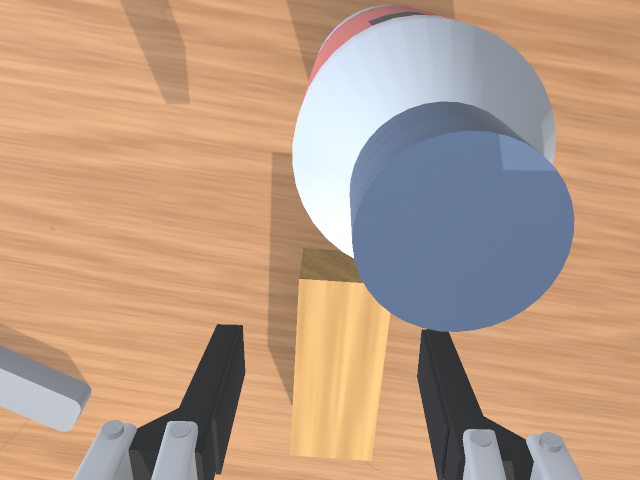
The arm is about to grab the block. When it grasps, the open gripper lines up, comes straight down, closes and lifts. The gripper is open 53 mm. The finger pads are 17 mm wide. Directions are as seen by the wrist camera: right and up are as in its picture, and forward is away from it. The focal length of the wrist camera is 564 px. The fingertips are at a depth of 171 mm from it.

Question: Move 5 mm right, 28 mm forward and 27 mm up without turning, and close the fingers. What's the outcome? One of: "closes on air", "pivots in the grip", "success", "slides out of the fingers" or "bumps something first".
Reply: success

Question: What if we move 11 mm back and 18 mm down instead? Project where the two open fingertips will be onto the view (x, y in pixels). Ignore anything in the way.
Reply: (239, 420) and (426, 425)

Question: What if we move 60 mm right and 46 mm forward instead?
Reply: (416, 326) and (555, 329)

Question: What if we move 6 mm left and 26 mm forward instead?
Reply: (236, 334) and (388, 338)

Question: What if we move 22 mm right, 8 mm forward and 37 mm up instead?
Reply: (315, 226) and (482, 229)

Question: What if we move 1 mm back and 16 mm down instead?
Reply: (243, 404) and (419, 408)

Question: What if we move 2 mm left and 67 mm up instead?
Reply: (238, 129) and (412, 132)
